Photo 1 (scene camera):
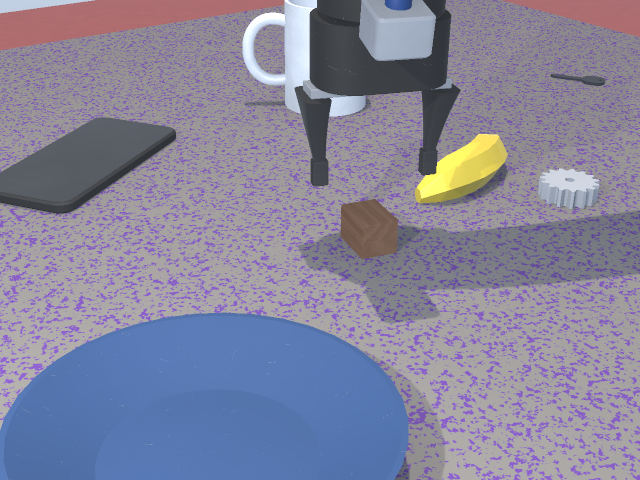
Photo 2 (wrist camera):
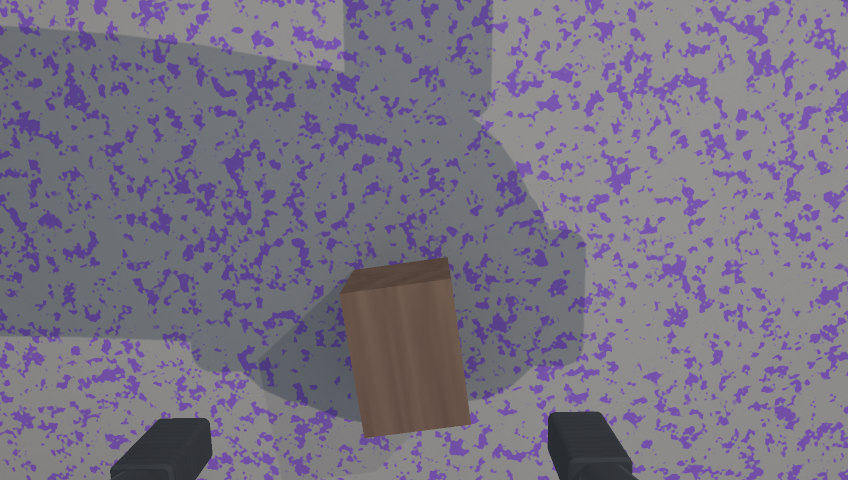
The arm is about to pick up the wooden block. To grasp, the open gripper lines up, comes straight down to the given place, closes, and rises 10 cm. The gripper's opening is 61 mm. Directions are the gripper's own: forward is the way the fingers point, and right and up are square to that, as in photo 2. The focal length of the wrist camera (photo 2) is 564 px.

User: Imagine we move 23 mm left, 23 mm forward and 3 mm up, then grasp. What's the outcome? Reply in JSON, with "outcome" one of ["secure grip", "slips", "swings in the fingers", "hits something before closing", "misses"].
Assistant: {"outcome": "hits something before closing"}

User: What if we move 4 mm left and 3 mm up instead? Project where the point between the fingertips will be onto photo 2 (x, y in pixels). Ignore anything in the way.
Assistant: (355, 422)
